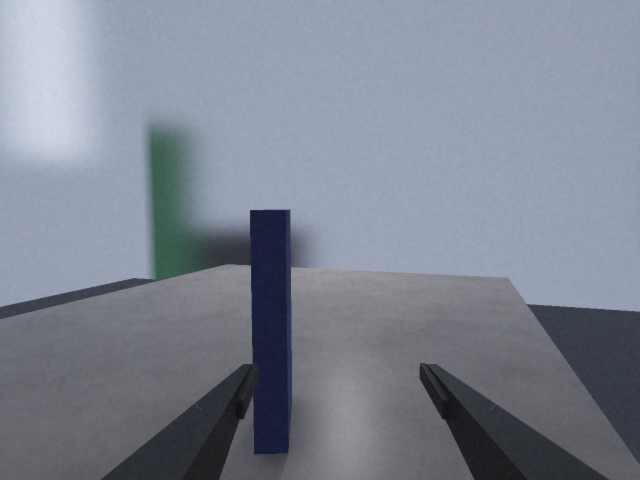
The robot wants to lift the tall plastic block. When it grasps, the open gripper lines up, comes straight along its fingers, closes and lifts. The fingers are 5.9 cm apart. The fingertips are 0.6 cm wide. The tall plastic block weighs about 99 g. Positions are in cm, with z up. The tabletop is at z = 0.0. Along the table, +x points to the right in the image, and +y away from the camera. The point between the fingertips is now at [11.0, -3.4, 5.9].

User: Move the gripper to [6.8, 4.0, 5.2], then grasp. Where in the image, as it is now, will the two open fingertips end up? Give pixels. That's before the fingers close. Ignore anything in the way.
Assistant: [205, 329] and [311, 329]

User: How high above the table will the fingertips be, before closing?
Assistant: 5.2 cm

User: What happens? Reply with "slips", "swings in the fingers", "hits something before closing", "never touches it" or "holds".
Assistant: holds
